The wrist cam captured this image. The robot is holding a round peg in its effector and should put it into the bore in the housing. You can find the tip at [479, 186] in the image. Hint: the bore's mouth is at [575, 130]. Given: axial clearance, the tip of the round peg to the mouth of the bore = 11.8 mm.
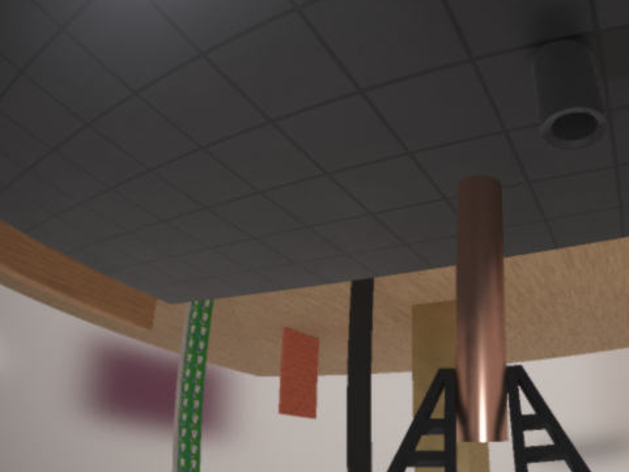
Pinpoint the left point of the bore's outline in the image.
[551, 132]
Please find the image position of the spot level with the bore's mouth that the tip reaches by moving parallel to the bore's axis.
[478, 157]
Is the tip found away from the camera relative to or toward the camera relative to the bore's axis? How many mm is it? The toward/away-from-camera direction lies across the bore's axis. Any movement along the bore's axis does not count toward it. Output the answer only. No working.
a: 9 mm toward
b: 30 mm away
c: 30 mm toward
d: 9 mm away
d
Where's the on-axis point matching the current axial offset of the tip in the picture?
[580, 160]
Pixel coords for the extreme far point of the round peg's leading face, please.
[482, 196]
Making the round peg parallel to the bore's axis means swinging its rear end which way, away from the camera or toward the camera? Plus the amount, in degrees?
Toward, 1°
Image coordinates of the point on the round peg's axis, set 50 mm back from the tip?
[480, 338]
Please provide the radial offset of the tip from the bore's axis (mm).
34 mm
